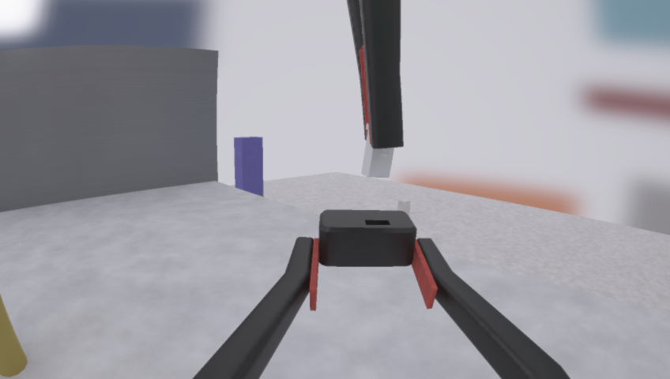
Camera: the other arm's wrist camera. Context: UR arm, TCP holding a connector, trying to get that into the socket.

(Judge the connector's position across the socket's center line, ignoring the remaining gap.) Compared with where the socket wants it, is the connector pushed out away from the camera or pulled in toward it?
Pulled in

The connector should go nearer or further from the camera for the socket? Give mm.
Further, 7 mm.

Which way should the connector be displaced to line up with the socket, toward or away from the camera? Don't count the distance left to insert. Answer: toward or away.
away

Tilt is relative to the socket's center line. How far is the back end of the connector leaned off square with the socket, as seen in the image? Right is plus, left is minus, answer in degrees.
6°

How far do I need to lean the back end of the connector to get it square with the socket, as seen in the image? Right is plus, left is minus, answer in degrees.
-6°

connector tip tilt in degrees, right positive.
-6

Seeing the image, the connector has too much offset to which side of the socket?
The left
